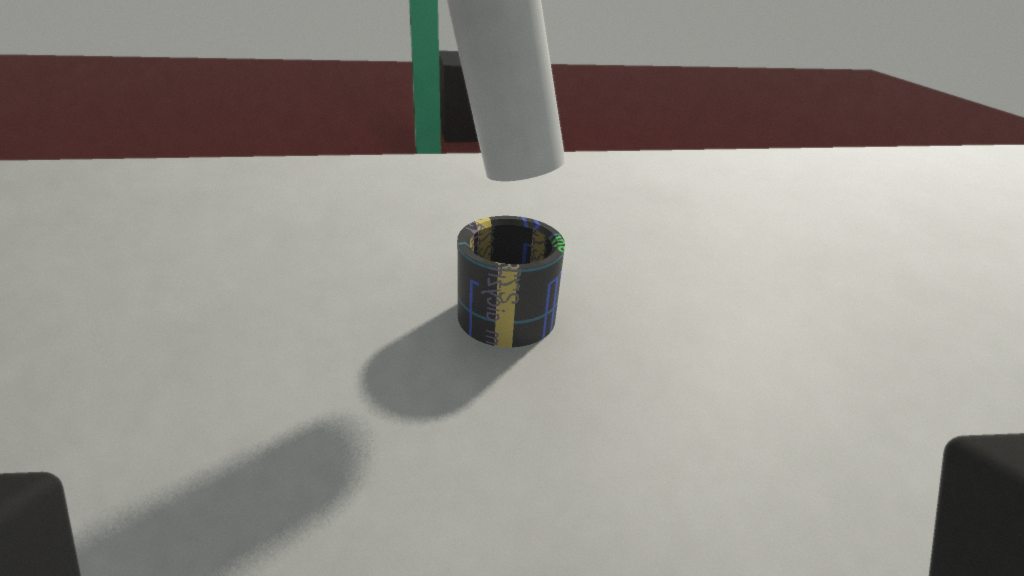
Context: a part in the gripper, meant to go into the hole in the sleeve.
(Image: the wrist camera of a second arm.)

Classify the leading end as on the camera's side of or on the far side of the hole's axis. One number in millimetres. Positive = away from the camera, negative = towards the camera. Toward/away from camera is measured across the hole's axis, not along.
-3.3
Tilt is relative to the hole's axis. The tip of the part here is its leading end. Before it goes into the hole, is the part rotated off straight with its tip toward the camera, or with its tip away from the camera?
It's rotated with its tip toward the camera.
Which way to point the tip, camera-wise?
Away from the camera.
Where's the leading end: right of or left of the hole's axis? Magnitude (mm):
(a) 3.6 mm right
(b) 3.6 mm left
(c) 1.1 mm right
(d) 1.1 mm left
a
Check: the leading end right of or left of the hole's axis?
right
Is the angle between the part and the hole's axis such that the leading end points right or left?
right
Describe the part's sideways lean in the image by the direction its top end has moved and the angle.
Left, 15°
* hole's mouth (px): (511, 239)
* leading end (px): (525, 167)
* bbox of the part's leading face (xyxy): [486, 154, 565, 181]
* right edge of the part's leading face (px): (565, 159)
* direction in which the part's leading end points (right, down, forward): [0.19, 0.87, 0.46]
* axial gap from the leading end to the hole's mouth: 33.1 mm
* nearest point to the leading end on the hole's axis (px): (516, 163)
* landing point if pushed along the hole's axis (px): (519, 244)
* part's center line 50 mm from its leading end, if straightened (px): (536, 19)
